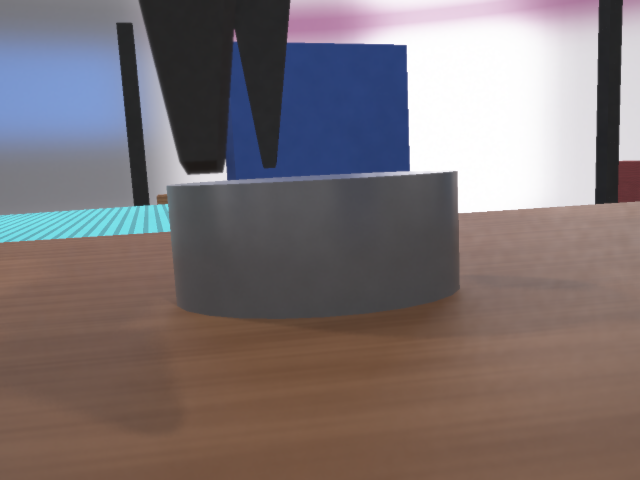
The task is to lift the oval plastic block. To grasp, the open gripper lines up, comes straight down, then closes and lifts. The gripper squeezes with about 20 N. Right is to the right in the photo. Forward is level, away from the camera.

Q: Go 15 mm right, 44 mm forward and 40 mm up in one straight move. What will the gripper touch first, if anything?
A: Nothing
